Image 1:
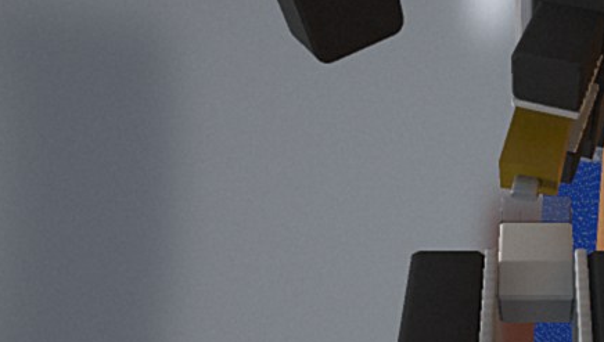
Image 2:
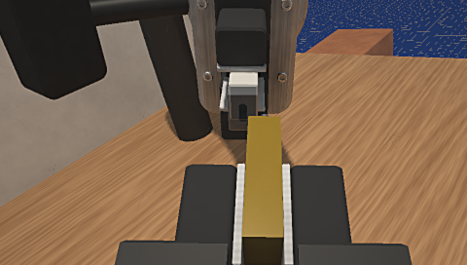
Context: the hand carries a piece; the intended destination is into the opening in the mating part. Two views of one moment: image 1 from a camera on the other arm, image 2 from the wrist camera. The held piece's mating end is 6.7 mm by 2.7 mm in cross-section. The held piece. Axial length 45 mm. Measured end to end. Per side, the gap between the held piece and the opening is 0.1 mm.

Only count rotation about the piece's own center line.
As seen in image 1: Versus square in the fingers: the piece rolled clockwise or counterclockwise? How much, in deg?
0°

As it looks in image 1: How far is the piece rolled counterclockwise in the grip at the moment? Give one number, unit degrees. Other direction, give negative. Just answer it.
0
